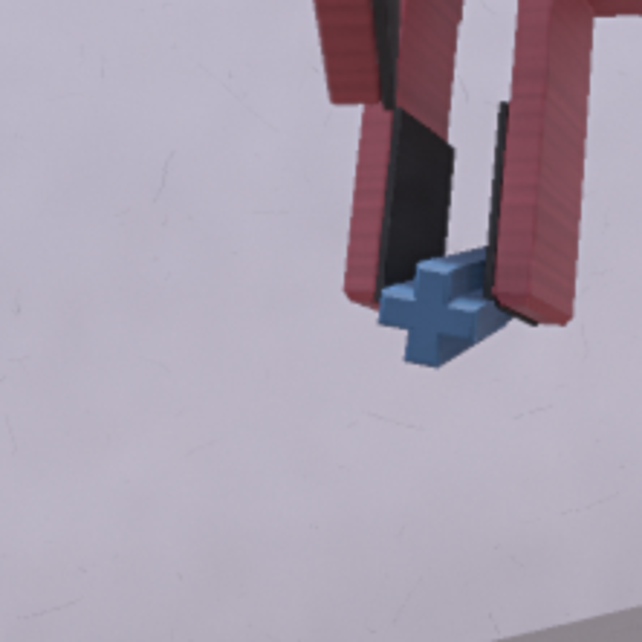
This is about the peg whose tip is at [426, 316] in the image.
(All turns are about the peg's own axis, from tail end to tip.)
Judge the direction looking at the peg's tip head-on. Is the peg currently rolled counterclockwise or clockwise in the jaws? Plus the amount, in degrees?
clockwise, 10°
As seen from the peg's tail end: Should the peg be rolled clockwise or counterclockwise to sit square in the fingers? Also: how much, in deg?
clockwise, 10°
